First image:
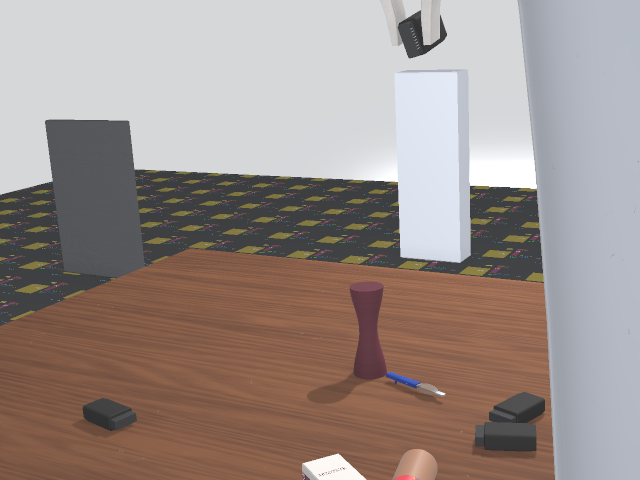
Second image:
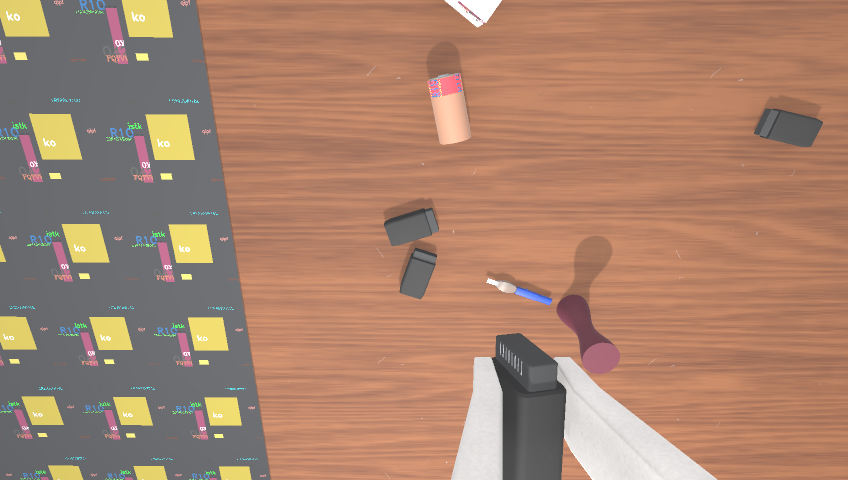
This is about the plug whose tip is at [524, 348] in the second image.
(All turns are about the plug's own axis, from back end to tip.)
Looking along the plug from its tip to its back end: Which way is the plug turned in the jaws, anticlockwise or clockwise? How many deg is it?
15 deg anticlockwise
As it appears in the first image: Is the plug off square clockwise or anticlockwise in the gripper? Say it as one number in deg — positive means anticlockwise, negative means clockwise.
+15
